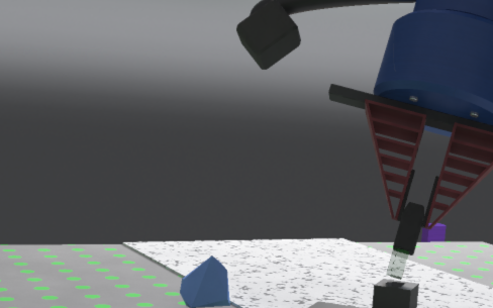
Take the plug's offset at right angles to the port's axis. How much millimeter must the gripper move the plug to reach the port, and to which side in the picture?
1 mm to the right
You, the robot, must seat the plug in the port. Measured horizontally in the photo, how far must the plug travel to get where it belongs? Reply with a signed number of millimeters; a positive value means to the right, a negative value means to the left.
+1 mm
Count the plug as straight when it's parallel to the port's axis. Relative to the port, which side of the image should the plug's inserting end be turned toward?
Right
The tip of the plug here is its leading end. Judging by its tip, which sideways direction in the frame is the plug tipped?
Left
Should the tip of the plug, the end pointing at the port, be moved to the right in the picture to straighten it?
Yes
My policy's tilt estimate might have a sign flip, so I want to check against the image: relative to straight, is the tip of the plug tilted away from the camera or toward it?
The tip is tilted toward the camera.
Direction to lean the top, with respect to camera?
Toward the camera.
